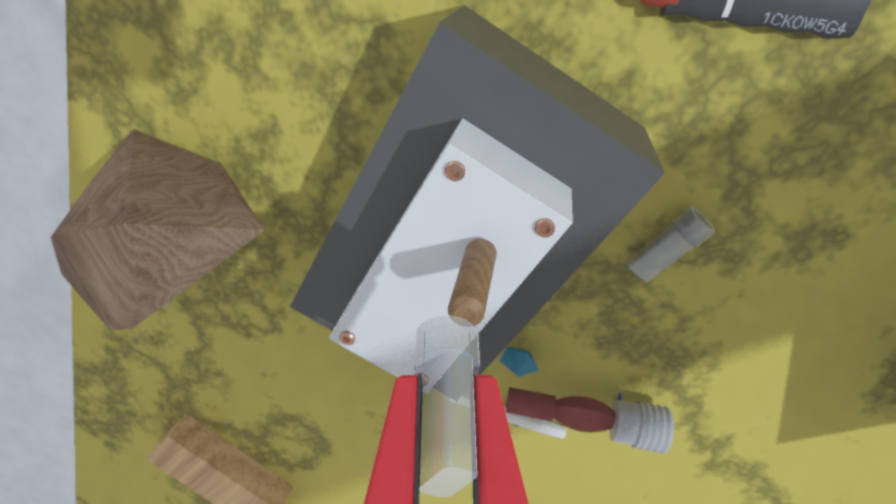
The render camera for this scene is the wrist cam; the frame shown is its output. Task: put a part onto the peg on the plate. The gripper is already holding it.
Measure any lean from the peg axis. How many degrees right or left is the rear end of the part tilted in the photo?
13° right.

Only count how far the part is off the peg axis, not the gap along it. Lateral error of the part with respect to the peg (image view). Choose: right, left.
Left

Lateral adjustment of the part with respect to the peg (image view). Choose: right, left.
Right

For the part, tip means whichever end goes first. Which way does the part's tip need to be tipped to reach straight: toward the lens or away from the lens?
Away from the lens, by 11°.

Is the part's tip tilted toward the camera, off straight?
Yes.

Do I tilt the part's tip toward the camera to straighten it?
No.

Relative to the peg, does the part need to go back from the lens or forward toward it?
Back from the lens, 4 mm.
